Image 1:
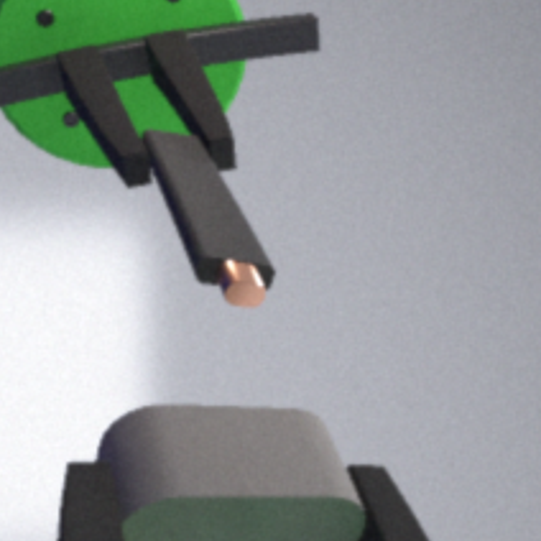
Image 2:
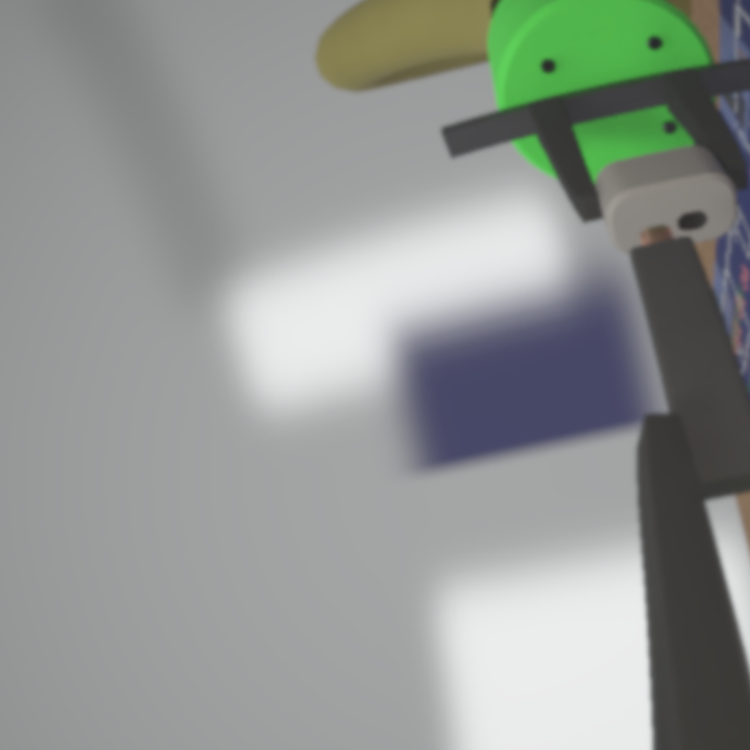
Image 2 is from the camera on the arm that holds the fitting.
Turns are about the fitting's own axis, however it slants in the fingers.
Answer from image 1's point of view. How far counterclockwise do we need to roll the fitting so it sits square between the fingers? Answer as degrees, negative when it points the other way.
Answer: 19
